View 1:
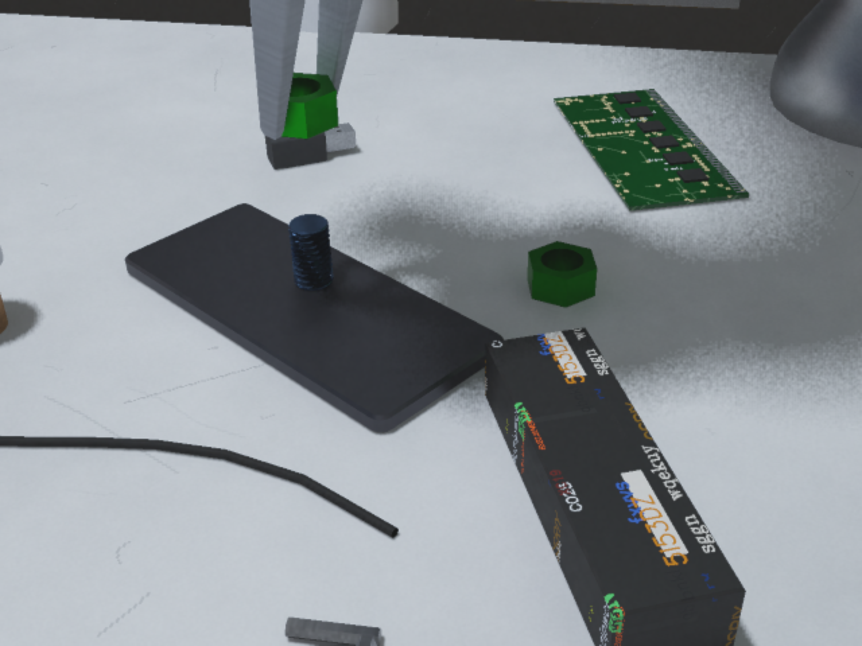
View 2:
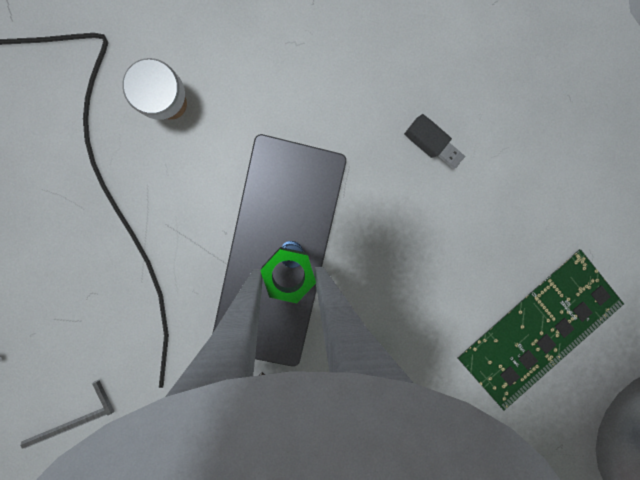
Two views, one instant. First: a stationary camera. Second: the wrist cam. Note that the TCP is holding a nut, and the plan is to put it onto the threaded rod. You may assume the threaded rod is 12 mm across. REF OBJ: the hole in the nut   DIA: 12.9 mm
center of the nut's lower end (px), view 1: (300, 122)
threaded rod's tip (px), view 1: (308, 222)
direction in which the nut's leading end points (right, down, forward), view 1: [0.02, 0.81, 0.59]
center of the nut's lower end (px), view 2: (288, 272)
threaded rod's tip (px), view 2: (292, 256)
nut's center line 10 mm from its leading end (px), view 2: (288, 276)
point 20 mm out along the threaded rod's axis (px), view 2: (292, 262)
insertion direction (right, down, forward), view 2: [-0.08, -0.09, 0.99]
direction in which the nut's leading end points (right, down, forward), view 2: [-0.08, -0.09, 0.99]
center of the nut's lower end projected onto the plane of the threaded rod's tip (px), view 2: (288, 261)
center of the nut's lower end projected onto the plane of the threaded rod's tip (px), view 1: (310, 227)
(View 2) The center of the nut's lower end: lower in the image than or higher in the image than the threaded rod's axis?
lower
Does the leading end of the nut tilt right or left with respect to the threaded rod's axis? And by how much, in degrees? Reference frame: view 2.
0 deg
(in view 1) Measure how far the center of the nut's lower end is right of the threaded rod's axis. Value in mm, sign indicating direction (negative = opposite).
0.4
